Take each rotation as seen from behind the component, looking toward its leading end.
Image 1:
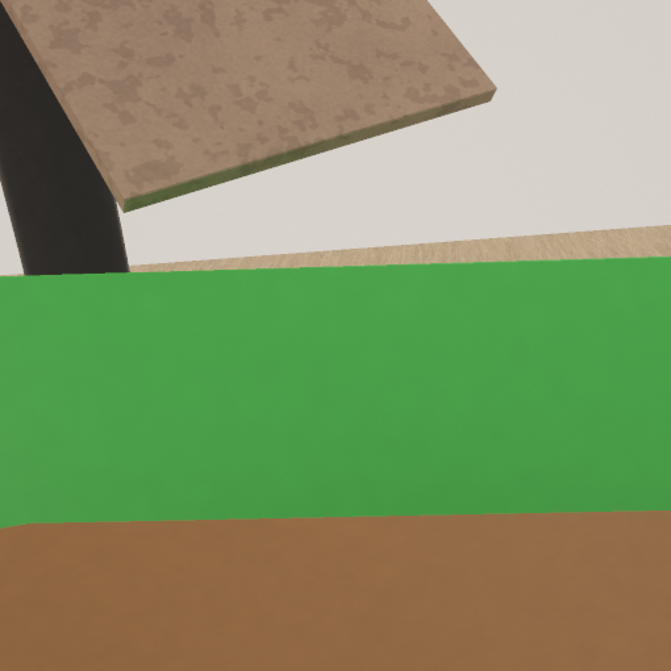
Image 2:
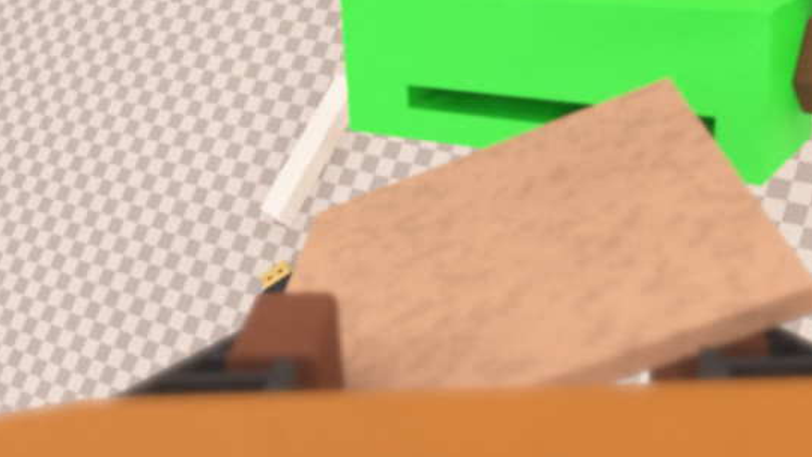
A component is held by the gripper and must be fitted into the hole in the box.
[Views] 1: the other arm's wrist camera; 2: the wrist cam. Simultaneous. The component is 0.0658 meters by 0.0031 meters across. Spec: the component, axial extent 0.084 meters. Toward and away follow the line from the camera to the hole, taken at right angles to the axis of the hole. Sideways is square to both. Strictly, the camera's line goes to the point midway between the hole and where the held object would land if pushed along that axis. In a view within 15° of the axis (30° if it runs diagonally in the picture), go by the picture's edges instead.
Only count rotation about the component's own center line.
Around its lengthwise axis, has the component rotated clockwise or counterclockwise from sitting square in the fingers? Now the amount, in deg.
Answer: Counterclockwise, 20°
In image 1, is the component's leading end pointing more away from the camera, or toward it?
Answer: Toward
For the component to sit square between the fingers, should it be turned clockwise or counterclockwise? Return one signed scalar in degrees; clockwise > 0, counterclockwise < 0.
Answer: 20
